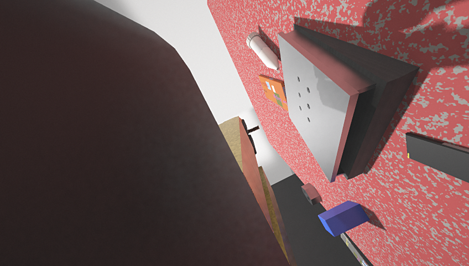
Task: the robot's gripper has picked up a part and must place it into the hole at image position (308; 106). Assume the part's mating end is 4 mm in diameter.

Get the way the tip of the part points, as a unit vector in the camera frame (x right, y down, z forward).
[0.91, -0.39, -0.15]

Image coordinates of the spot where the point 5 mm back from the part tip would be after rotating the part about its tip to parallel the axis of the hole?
(253, 129)

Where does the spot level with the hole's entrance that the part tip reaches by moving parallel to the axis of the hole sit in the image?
(313, 106)

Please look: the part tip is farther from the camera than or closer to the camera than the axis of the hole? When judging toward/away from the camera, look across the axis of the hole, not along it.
closer

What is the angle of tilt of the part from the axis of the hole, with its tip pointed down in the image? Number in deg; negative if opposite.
-2

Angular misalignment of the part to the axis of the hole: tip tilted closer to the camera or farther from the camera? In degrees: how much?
Hard to tell from this view: somewhere between 9 degrees closer and 40 degrees farther. I'd look again from closer, or from another side.

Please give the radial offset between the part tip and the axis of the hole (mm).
11.7
